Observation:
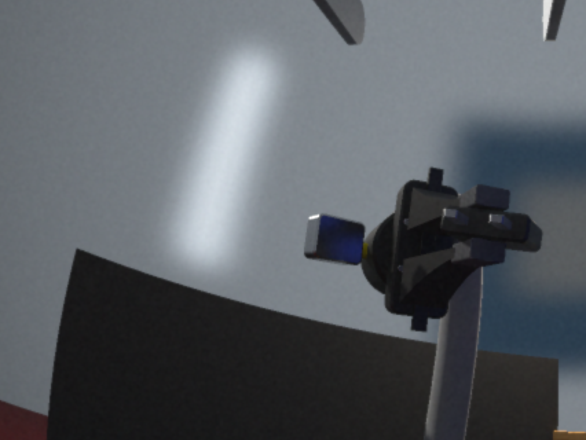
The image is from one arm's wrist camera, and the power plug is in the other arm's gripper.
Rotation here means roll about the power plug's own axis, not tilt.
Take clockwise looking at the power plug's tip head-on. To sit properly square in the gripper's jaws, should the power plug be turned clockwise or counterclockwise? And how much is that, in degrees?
4° counterclockwise

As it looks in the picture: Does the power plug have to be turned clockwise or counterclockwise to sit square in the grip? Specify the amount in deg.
4° counterclockwise

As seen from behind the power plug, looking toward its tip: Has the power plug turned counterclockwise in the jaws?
yes

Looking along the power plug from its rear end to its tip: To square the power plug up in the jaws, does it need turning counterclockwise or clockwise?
clockwise
